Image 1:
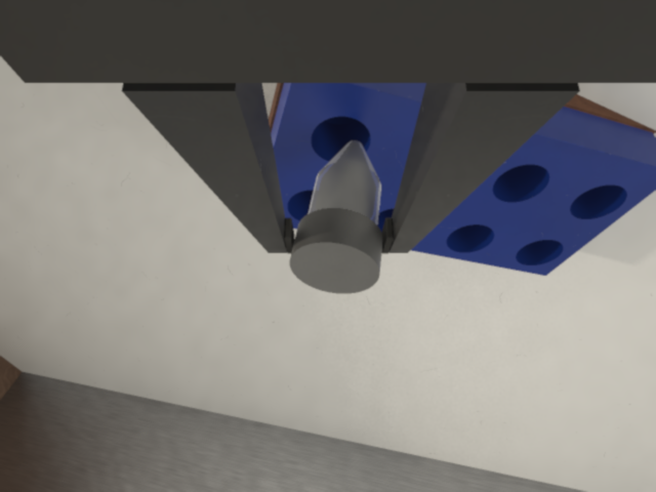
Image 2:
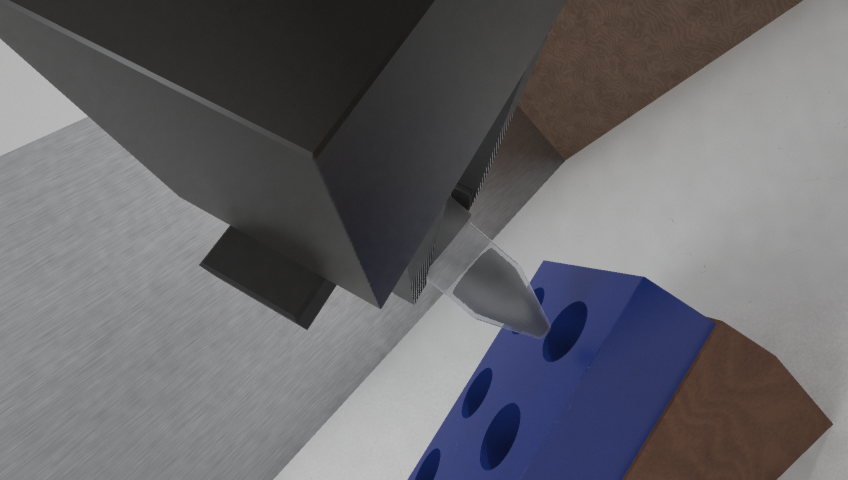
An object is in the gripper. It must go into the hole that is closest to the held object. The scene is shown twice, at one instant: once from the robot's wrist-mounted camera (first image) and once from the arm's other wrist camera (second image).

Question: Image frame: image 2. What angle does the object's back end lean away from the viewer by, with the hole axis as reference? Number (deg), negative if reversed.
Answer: 3
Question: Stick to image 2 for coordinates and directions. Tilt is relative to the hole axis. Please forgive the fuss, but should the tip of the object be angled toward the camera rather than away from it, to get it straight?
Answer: No
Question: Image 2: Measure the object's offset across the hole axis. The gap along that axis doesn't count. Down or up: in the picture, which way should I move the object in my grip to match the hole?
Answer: up
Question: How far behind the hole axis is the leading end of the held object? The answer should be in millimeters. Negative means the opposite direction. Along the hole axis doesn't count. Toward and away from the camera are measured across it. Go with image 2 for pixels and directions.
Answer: -6
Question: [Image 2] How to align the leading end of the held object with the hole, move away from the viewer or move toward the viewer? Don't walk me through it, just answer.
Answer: away
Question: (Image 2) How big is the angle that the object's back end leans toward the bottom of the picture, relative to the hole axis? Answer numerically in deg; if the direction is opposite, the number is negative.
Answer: -8
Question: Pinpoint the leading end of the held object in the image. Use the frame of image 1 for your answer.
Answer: (354, 146)
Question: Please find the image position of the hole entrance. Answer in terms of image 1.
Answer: (340, 141)
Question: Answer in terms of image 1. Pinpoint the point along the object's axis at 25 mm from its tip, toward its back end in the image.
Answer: (347, 187)
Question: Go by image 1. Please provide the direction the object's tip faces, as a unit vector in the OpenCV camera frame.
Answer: [0.15, -0.80, 0.59]
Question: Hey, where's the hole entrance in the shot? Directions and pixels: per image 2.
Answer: (563, 331)
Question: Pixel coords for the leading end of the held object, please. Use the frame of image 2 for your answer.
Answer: (544, 332)
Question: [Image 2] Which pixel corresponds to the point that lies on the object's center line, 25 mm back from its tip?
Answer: (494, 289)
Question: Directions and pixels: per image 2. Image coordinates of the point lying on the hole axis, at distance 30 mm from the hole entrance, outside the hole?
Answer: (500, 291)
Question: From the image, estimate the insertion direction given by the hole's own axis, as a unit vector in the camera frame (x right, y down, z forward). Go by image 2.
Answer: [0.84, 0.53, 0.08]
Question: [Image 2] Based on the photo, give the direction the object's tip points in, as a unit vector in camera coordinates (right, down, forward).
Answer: [0.76, 0.65, 0.03]
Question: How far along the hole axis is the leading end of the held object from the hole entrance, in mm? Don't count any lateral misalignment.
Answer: 9 mm
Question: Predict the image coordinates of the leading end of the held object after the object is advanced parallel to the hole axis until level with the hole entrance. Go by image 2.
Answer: (563, 344)
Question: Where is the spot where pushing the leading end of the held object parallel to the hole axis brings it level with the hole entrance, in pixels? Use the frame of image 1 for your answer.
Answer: (354, 133)
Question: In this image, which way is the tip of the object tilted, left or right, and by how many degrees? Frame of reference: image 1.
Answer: Right, 8 degrees
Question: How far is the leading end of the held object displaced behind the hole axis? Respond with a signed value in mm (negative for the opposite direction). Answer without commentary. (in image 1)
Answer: -4
